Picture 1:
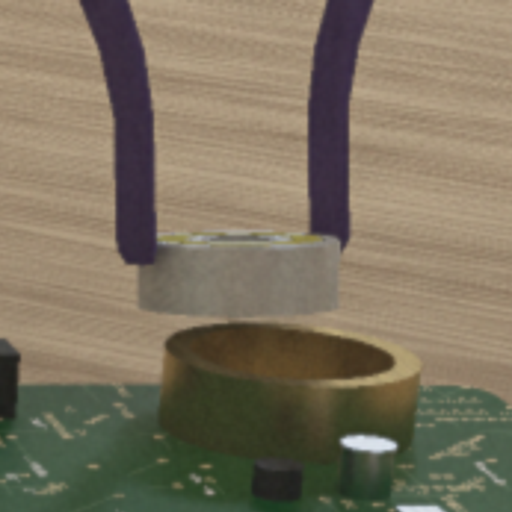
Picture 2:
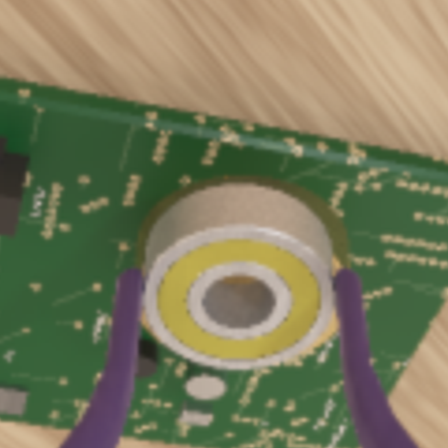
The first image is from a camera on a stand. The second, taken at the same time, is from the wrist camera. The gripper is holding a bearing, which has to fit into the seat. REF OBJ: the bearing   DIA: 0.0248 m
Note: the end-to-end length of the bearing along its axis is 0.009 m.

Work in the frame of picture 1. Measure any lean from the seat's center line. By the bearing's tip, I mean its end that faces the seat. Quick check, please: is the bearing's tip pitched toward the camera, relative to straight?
Yes

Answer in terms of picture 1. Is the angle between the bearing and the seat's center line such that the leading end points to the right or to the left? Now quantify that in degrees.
4° right

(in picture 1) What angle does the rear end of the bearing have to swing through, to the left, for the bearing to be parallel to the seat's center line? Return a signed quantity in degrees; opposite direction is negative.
-4

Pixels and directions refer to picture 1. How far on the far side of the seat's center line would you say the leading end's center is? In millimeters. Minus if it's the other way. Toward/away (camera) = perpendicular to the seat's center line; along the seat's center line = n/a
10.2

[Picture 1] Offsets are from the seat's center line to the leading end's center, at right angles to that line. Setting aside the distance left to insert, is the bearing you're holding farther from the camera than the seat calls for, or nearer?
Farther
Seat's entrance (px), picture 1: [292, 353]
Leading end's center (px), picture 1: [237, 307]
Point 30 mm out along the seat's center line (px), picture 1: [317, 108]
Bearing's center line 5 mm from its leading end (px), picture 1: [238, 266]
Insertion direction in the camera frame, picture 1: [-0.06, 0.93, 0.36]
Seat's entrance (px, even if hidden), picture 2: [242, 299]
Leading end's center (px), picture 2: [238, 258]
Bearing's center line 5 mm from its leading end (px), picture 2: [238, 283]
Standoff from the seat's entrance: 2.8 mm
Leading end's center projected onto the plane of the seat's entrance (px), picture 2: [238, 242]
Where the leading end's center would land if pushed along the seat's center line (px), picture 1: [235, 329]

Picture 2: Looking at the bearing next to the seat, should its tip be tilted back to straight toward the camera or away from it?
Its tip should be tilted back toward the camera.

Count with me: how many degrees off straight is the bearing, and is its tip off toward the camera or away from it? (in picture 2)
9 degrees, away from the camera.

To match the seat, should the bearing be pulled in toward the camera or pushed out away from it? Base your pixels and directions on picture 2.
Pushed out

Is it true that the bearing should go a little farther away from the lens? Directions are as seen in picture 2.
Yes
